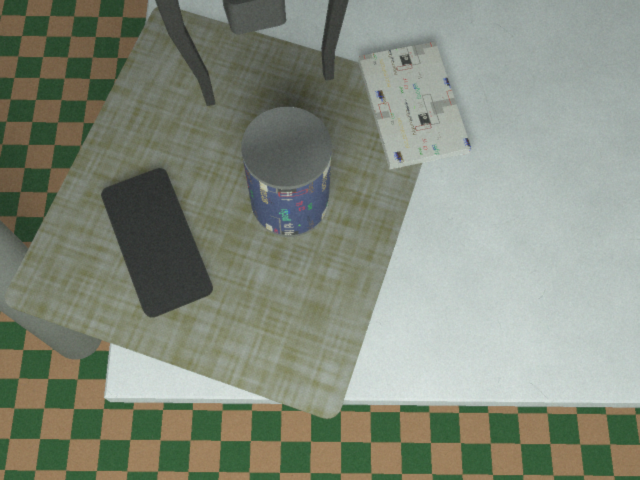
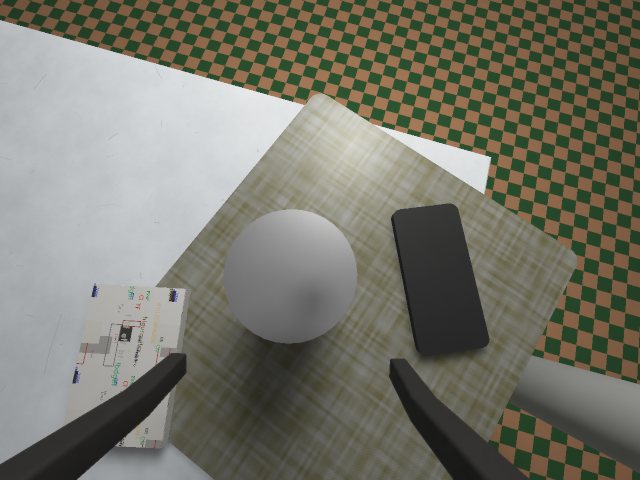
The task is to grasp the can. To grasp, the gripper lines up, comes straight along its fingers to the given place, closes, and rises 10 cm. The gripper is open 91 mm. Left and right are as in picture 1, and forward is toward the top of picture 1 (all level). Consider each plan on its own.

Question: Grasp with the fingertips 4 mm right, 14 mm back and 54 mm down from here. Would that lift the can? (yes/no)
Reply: no

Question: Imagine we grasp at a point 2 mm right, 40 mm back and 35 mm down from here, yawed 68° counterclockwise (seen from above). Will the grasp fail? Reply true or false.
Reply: false

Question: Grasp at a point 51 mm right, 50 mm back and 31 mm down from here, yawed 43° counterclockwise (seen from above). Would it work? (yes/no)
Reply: no
